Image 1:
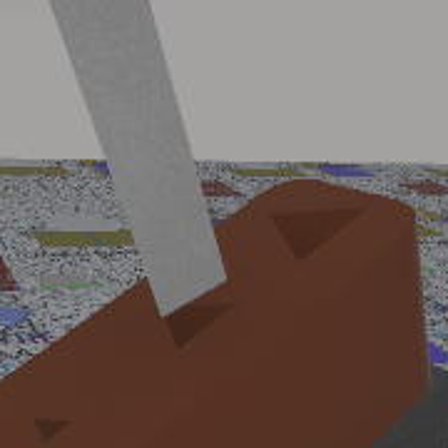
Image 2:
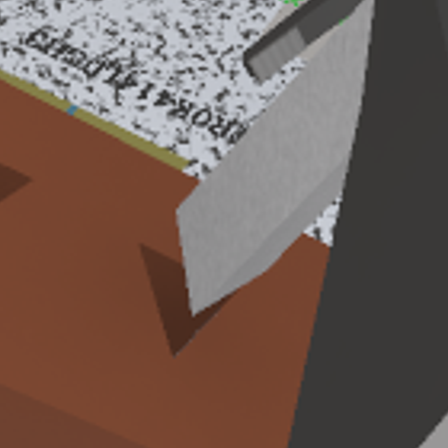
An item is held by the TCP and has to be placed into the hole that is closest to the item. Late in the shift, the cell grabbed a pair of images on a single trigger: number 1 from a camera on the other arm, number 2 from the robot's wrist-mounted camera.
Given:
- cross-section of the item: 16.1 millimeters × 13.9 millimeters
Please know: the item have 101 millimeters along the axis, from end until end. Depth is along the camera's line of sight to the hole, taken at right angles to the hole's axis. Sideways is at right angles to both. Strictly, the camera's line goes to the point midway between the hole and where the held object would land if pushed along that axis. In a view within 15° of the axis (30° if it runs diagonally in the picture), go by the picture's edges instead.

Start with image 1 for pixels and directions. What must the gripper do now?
Twist the item 11° counterclockwise, as seen from its tail end. Then slide it straight in.
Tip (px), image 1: (184, 293)
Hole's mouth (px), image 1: (191, 319)
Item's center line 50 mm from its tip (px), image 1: (101, 38)
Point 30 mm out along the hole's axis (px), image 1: (148, 187)
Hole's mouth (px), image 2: (183, 295)
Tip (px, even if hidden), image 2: (207, 268)
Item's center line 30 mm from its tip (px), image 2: (327, 141)
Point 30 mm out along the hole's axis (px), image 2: (300, 172)
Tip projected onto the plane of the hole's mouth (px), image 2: (184, 293)
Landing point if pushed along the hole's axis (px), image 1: (192, 319)
